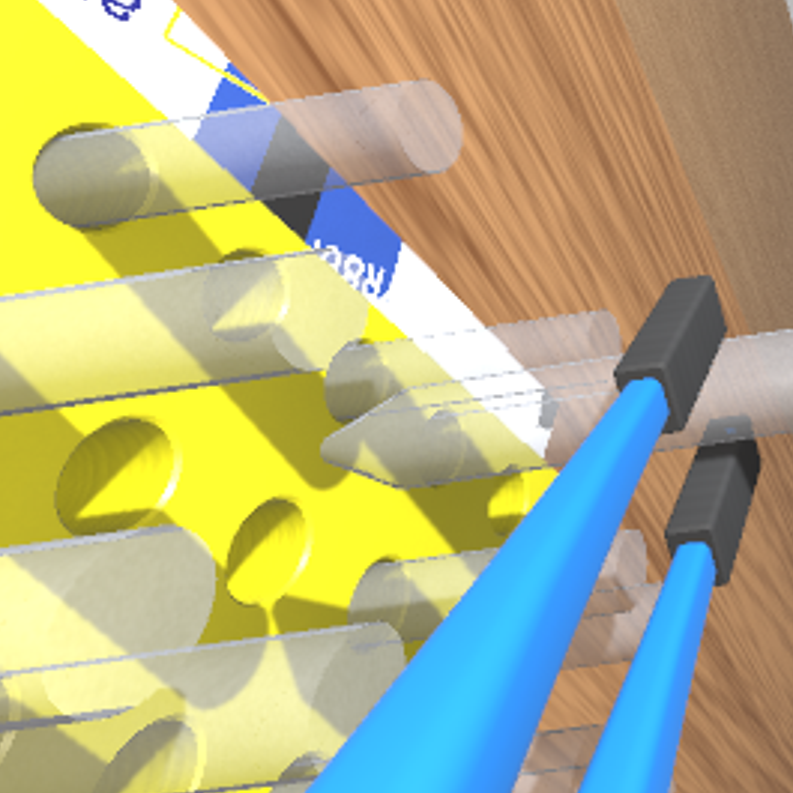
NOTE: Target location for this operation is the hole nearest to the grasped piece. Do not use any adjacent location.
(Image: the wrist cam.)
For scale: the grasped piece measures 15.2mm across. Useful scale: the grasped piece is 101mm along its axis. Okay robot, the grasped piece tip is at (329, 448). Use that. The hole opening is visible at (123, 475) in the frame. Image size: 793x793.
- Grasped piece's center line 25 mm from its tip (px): (479, 426)
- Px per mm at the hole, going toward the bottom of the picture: 7.1
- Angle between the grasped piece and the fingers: 90°
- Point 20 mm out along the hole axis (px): (244, 458)
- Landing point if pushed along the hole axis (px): (144, 475)

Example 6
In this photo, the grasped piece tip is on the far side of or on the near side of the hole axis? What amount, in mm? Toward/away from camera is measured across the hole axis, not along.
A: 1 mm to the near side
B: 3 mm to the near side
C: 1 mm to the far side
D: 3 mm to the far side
D

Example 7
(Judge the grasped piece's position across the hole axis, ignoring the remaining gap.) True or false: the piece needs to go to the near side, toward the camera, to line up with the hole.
True

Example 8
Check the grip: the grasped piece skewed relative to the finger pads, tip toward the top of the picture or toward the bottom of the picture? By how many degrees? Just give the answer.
1° down

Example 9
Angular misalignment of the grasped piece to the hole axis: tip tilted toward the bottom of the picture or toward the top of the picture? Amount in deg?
0°

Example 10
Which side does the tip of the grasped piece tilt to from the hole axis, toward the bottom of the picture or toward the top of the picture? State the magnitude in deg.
0°
